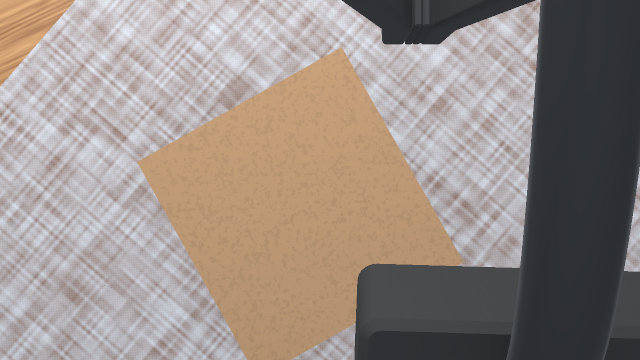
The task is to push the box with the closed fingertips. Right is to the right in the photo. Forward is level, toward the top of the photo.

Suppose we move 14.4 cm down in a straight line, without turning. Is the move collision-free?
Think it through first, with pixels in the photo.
Path of the gripper's tip: (411, 15) to (383, 74)
Height above the table: 14.1 cm to -0.3 cm
After 11.3 cm, a finger hits the box at (356, 73).
Answer: No.
